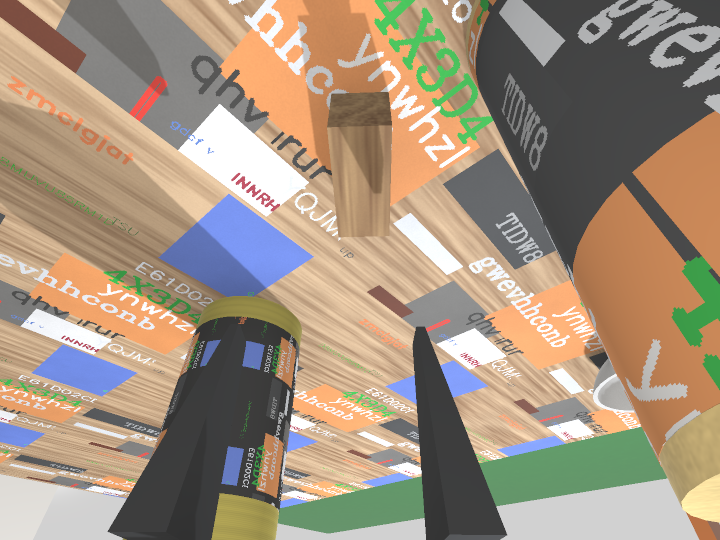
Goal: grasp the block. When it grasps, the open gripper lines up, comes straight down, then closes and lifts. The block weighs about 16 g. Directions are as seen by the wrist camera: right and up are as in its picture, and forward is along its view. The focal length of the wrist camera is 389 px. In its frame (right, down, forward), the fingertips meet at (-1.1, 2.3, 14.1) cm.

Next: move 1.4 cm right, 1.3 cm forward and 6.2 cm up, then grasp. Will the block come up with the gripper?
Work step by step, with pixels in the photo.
Open fingertips: (287, 169) and (444, 171)
Their height above the table: 1.2 cm
Way in: clear.
The fingers overlap it by 1.4 cm from their tips.
Width at the pads: 2.1 cm
Once gripped, the pads press on it head-on.
Weight: about 16 g
Center of mass: (362, 168), 0.2 cm horizontally from the middle of where it's gripped
The pads can hold that.
Answer: Yes

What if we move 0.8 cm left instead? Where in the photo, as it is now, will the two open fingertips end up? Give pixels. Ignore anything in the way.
(221, 332) and (392, 334)

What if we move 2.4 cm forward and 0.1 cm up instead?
(260, 320) and (406, 322)

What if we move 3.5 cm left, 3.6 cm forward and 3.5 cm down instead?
(189, 396) and (326, 397)

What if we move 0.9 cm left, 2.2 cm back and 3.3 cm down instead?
(190, 454) and (394, 456)

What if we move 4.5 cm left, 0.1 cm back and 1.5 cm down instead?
(115, 376) and (288, 378)

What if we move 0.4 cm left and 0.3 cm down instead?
(232, 339) and (403, 341)

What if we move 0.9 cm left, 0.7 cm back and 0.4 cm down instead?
(210, 348) and (390, 350)

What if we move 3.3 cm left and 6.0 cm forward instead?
(213, 313) and (333, 315)
